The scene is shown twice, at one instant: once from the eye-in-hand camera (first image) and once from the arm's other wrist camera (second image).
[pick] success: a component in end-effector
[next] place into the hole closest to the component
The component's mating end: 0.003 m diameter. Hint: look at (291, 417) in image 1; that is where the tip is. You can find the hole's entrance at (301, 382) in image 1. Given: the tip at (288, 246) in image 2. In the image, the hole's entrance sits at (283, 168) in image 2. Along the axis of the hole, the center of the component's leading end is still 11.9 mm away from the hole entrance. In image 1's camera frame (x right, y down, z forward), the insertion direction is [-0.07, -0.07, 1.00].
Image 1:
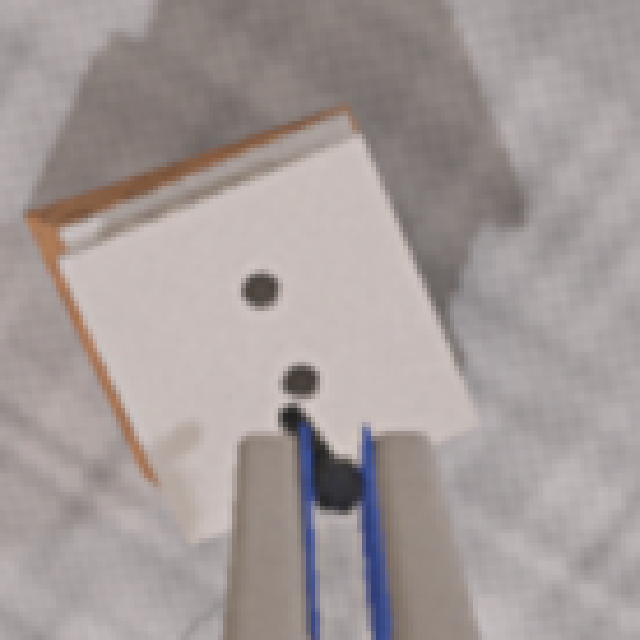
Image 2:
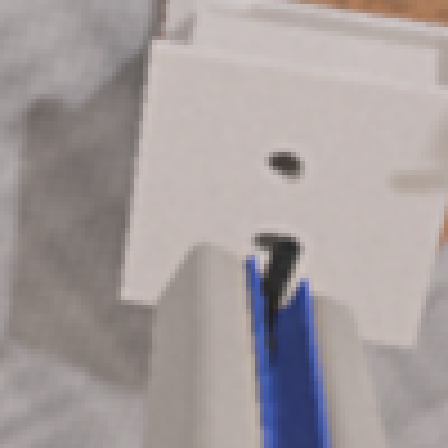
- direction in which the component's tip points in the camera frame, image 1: [-0.19, -0.08, 0.98]
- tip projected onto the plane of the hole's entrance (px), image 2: (299, 179)
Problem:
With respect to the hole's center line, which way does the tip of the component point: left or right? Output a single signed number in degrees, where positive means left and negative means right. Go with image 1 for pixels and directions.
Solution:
+7
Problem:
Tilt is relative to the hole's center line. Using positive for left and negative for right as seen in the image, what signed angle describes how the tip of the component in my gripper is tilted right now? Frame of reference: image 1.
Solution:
7°
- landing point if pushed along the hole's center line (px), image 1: (280, 379)
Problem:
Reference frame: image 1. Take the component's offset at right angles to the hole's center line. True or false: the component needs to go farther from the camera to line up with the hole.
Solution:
True
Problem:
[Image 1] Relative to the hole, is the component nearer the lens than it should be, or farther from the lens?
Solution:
Nearer
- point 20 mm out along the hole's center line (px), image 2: (263, 284)
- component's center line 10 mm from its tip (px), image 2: (267, 301)
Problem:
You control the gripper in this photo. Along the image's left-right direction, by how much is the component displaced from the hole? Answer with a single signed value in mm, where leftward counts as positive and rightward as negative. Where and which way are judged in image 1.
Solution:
+1.9 mm
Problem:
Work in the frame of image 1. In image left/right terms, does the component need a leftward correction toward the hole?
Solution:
No
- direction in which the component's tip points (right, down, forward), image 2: [0.26, -0.31, 0.91]
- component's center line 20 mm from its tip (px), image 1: (340, 490)
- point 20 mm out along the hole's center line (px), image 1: (321, 448)
